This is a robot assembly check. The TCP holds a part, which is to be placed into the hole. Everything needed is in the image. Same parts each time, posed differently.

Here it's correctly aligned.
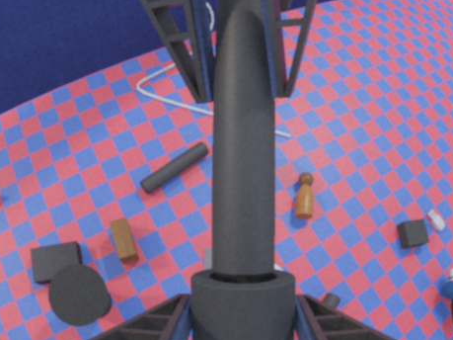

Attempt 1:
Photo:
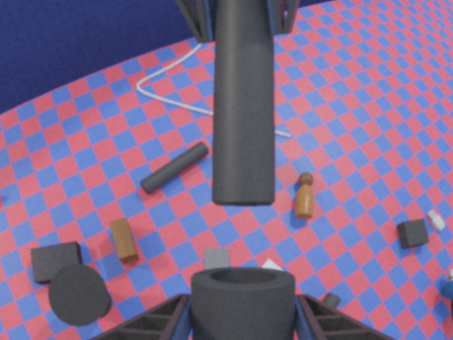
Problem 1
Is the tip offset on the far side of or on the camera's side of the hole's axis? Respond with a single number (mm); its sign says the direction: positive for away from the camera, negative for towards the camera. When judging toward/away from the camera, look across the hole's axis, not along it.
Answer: 0.1
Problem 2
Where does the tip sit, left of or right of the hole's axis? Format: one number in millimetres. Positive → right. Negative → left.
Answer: 0.0
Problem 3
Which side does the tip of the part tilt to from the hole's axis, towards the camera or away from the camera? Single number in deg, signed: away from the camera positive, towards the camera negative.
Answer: 0
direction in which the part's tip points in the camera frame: [0.00, 1.00, -0.08]

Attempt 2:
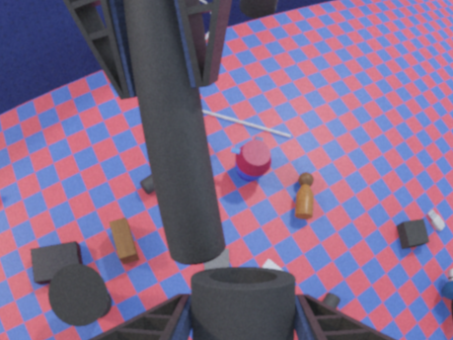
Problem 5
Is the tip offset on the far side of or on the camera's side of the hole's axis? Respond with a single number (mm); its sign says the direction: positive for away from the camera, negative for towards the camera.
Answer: 11.9
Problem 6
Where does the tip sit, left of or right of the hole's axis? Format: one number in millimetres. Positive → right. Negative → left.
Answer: -13.5
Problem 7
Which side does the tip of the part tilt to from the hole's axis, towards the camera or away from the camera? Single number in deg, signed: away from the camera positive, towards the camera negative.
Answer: 18
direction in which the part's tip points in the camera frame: [0.14, 0.96, 0.23]

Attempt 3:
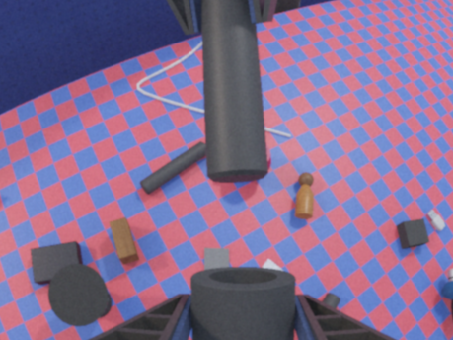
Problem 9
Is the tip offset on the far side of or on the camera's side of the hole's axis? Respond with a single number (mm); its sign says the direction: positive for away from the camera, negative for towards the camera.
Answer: 3.1
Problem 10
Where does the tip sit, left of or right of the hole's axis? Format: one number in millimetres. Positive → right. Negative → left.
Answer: -1.6
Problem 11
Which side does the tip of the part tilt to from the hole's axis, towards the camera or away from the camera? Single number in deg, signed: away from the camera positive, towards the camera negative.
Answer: -5
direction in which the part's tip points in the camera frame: [0.07, 0.98, -0.16]

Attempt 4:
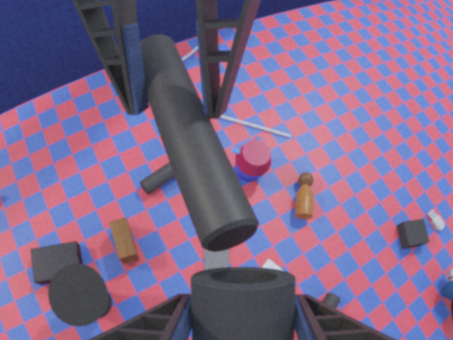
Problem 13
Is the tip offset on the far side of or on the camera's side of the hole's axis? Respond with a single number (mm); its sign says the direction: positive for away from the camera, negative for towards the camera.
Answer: 1.0
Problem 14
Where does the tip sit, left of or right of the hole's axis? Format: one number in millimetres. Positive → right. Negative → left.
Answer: -3.2
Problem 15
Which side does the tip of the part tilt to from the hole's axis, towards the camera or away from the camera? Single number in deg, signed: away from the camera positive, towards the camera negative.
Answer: -27
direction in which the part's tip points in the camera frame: [0.40, 0.79, -0.47]

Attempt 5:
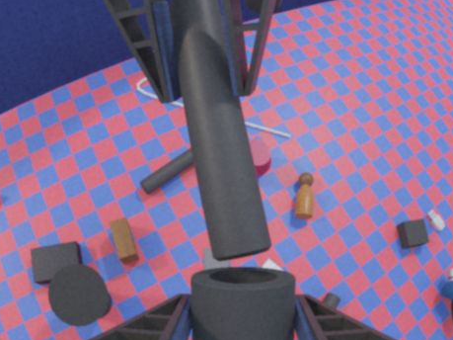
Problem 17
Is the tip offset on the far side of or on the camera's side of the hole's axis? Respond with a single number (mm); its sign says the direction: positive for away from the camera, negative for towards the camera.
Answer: 4.9
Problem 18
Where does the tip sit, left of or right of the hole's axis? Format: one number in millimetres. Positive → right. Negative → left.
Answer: 0.0
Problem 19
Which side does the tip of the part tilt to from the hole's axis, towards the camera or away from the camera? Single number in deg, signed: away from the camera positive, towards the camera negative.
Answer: -5
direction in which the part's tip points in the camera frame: [0.21, 0.96, -0.16]

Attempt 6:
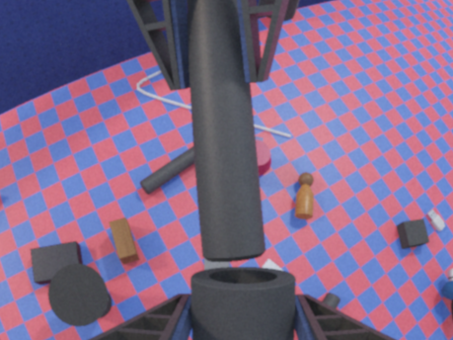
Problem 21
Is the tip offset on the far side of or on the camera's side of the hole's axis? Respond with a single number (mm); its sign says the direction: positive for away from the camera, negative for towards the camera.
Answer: -0.5
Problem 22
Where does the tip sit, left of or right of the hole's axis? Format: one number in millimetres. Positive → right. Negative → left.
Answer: -2.5
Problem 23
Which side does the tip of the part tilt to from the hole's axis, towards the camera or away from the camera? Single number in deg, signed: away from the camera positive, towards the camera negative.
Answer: -2
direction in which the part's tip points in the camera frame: [0.09, 0.99, -0.11]

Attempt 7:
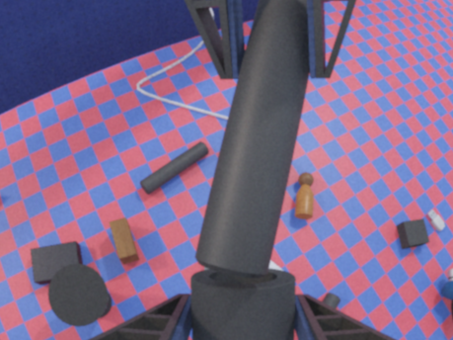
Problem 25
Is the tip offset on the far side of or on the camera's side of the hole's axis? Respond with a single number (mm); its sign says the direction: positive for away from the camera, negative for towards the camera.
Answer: -16.3
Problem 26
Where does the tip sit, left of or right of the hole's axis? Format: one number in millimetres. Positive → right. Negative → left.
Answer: -3.5
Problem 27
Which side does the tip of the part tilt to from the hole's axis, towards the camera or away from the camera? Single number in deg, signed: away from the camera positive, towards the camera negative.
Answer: -4
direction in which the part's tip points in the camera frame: [-0.22, 0.96, -0.16]
